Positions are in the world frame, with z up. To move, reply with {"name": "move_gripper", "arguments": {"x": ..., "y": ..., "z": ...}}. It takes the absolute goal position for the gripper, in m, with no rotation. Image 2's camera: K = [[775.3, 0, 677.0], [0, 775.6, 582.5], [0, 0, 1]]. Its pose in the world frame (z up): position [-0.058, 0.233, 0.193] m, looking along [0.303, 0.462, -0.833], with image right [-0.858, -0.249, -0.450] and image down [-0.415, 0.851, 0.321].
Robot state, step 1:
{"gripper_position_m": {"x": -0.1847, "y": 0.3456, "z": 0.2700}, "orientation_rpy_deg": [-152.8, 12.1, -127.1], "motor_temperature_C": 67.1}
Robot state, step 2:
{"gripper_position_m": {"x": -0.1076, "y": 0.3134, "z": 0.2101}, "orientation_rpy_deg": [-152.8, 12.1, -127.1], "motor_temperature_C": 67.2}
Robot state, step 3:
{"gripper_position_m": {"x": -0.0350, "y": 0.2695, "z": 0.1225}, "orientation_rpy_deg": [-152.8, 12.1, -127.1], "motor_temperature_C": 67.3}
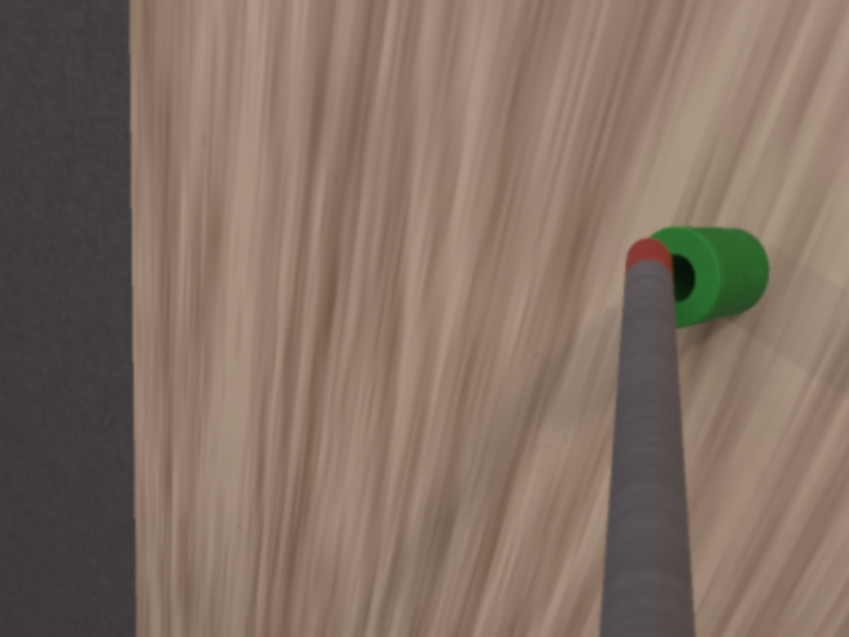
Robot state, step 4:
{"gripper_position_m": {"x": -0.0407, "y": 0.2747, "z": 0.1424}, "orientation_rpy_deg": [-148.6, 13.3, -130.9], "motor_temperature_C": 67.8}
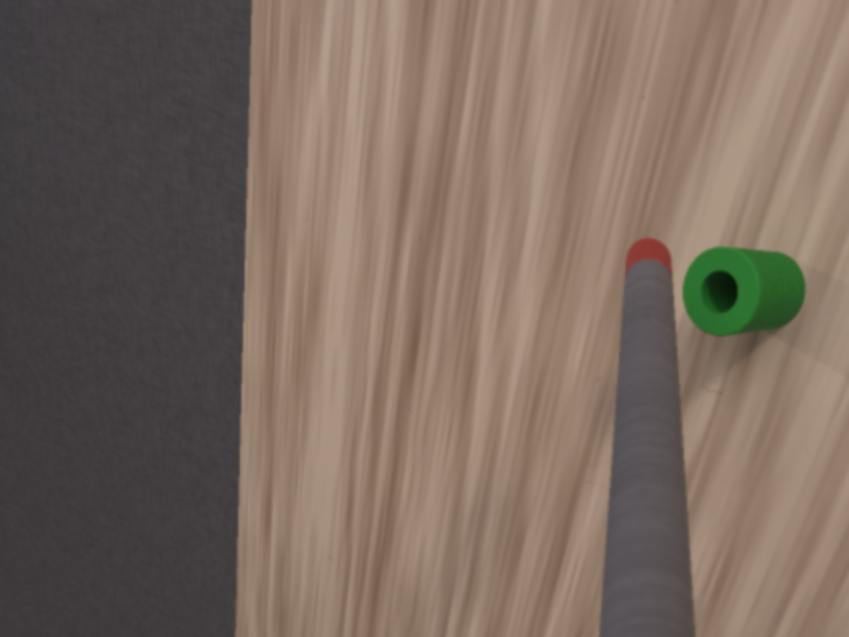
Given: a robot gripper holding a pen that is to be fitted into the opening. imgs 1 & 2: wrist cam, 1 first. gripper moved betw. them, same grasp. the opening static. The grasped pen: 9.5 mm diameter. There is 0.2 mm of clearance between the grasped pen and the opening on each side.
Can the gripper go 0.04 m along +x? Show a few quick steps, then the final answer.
Now at {"x": -0.0407, "y": 0.2747, "z": 0.1424}
Move by {"x": 0.0400, "y": 0.0000, "z": 0.0000}
x: -0.0407 + 0.0400 = -0.0007
y: 0.2747 + 0.0000 = 0.2747
z: 0.1424 + 0.0000 = 0.1424
Answer: {"name": "move_gripper", "arguments": {"x": -0.0007, "y": 0.2747, "z": 0.1424}}

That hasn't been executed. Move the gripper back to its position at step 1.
{"name": "move_gripper", "arguments": {"x": -0.1847, "y": 0.3456, "z": 0.2700}}
